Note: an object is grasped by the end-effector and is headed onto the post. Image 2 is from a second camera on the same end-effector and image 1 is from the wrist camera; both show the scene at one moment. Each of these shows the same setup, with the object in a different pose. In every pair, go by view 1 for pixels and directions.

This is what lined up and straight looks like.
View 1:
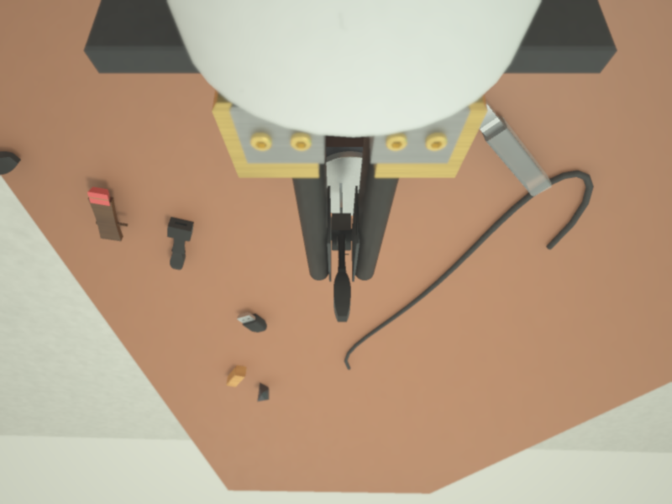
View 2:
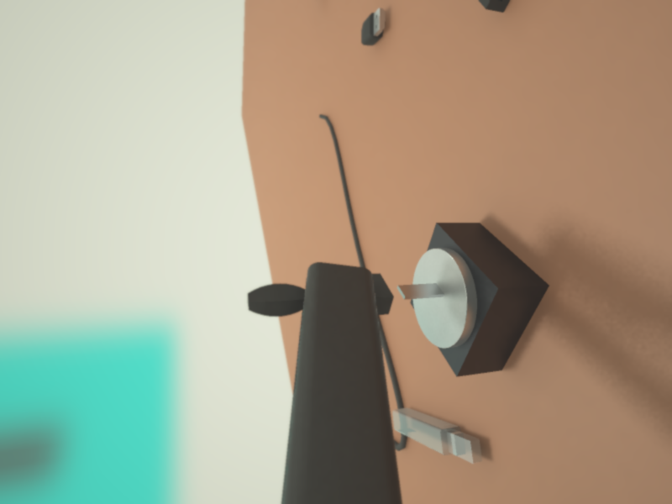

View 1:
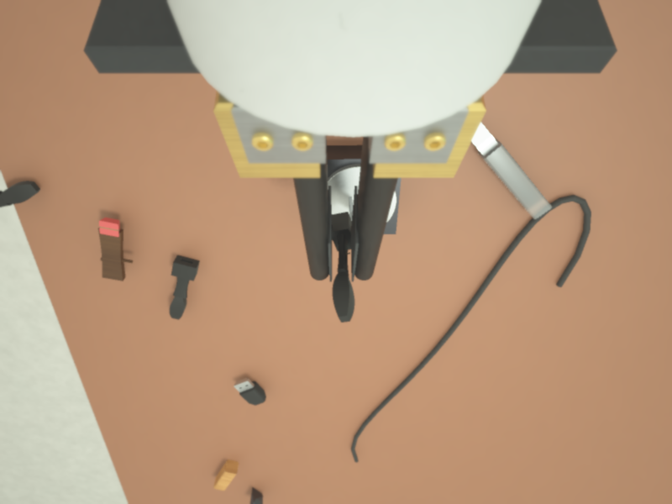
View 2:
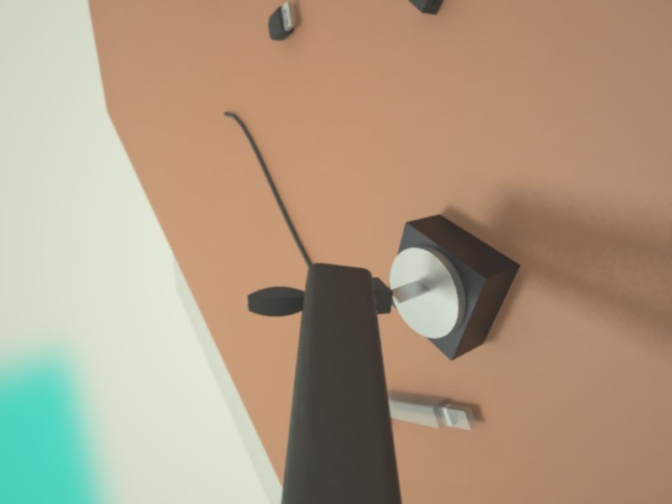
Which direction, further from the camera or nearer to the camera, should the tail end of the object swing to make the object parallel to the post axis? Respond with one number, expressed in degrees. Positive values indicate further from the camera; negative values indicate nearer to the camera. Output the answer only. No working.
-18
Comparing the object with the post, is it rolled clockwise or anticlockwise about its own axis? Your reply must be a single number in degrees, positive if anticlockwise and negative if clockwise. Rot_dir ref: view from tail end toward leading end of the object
+15
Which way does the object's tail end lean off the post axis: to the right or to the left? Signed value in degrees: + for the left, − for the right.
+3
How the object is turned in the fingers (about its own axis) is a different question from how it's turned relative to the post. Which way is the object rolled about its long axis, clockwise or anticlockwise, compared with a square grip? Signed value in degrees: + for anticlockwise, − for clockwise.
+15
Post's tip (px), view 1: (352, 218)

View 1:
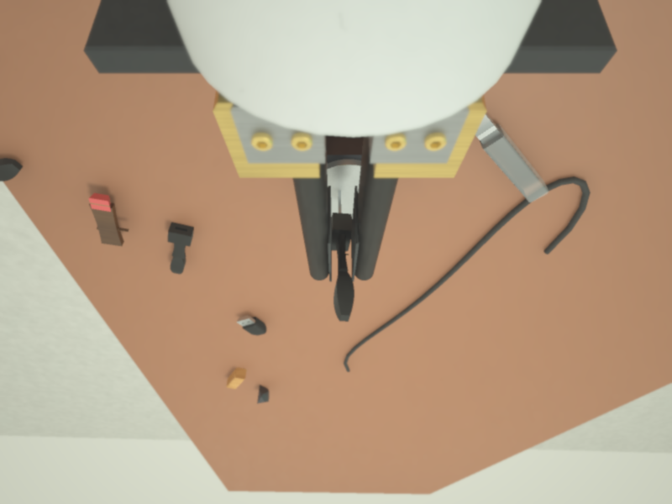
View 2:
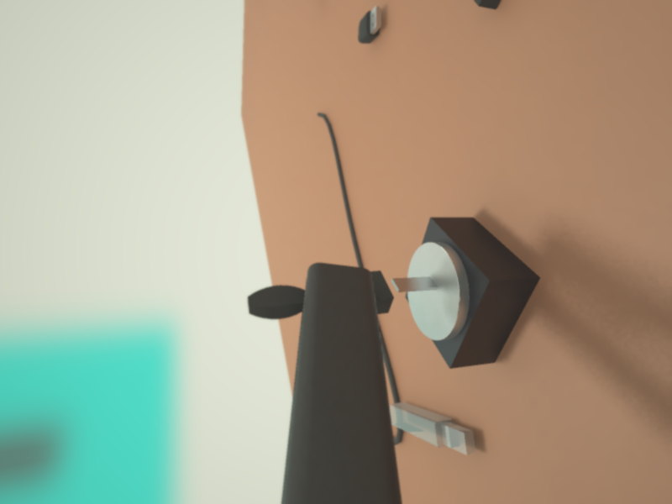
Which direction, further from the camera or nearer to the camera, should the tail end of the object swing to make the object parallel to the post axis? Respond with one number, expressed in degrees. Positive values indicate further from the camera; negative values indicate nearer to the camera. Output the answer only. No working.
+1
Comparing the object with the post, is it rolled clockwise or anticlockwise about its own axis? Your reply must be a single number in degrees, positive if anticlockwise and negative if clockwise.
-8
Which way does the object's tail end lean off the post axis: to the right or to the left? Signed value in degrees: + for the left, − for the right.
-2
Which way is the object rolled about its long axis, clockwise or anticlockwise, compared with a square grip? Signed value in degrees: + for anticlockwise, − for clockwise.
-8
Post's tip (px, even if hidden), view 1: (339, 219)

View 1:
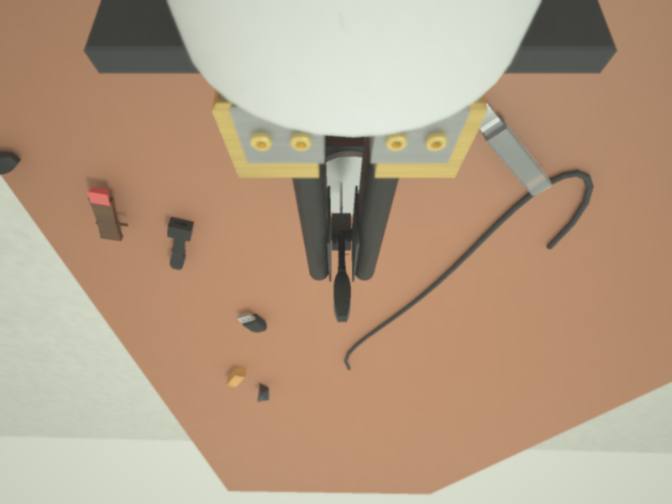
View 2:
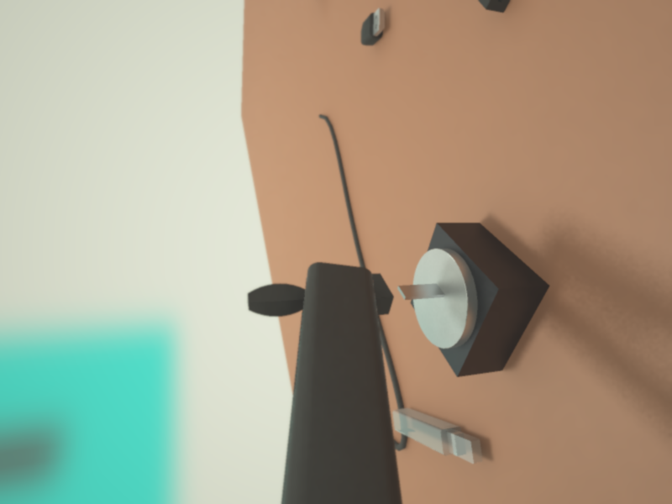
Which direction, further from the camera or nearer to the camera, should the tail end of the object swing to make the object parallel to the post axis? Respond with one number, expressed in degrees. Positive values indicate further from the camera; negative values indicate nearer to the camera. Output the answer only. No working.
0
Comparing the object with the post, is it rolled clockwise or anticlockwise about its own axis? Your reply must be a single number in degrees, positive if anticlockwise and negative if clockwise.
0
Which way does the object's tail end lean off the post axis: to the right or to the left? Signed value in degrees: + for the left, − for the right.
0
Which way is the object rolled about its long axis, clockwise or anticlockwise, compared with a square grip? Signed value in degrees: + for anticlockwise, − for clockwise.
0
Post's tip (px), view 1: (341, 212)

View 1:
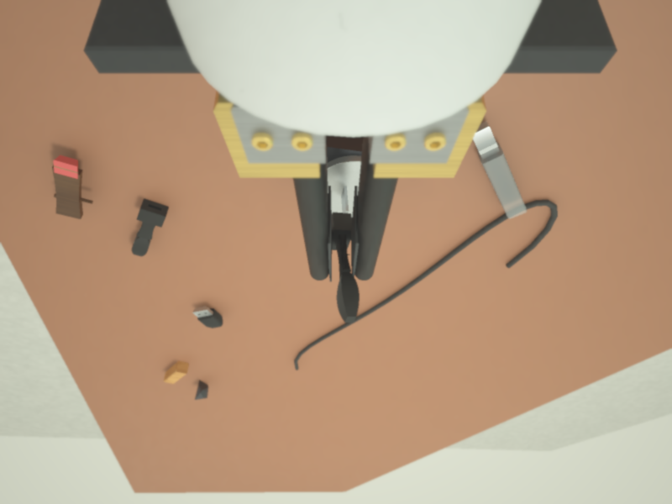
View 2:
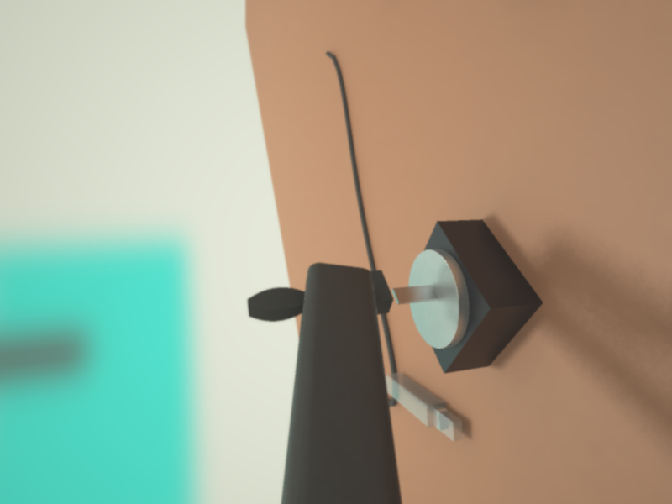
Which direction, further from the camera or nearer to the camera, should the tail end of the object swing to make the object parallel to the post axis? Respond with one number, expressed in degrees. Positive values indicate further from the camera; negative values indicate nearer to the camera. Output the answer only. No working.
-1
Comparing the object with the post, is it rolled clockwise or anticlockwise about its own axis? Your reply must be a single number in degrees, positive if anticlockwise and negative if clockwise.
0
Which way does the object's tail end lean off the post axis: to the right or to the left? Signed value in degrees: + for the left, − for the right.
-3
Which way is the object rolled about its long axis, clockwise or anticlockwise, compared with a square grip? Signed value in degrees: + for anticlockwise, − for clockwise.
-12
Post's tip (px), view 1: (345, 215)

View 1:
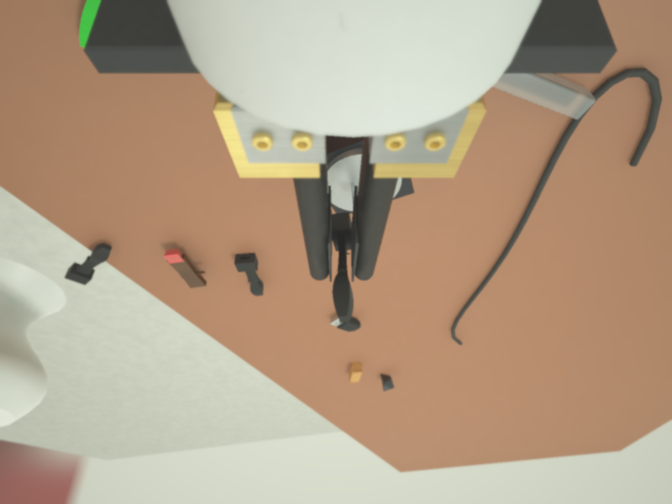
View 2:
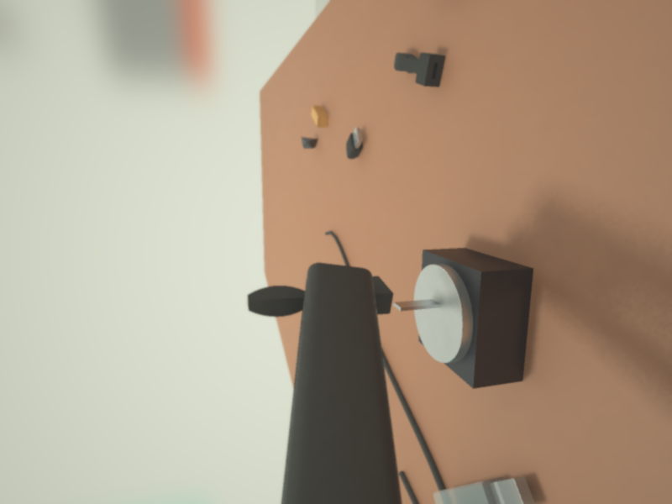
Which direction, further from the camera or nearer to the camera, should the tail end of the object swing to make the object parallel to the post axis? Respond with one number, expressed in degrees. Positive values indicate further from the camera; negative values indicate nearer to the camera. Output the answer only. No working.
+2
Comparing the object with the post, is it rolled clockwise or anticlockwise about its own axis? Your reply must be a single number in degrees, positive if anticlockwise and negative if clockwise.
-13
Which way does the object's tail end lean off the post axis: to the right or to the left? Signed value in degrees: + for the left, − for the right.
+3
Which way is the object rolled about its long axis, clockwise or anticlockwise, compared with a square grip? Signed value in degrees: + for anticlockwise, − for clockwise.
+11
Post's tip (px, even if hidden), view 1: (357, 212)
